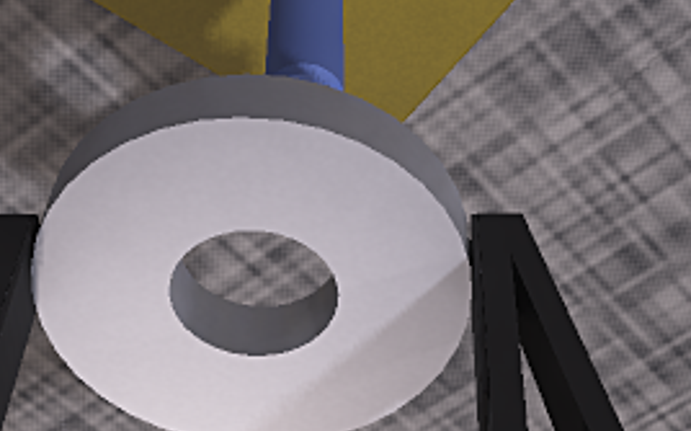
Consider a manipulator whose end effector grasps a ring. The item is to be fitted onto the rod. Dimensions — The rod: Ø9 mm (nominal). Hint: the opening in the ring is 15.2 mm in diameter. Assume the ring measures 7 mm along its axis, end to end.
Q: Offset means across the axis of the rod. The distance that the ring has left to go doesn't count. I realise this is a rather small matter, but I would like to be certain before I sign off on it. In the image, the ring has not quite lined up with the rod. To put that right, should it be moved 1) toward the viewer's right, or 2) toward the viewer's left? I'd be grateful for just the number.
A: 1

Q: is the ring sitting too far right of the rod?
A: no

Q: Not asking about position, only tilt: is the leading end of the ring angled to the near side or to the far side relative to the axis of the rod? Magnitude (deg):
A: 1° to the near side

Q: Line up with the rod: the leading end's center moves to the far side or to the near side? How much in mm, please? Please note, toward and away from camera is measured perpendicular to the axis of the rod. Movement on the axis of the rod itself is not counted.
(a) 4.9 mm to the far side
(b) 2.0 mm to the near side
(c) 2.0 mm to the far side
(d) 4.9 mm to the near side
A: c

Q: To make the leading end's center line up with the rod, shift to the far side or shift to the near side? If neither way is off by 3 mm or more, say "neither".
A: neither

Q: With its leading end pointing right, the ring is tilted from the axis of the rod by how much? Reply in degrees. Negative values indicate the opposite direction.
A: 2
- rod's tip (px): [303, 101]
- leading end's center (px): [260, 246]
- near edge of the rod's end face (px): [305, 74]
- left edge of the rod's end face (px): [270, 100]
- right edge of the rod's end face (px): [336, 103]
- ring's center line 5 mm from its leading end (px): [255, 282]
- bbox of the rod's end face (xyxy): [270, 74, 336, 128]
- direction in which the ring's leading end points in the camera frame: [-0.04, -0.57, 0.82]
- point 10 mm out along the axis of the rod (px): [301, 154]
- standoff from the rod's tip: 27.9 mm
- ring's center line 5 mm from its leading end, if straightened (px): [257, 281]
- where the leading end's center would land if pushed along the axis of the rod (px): [271, 84]
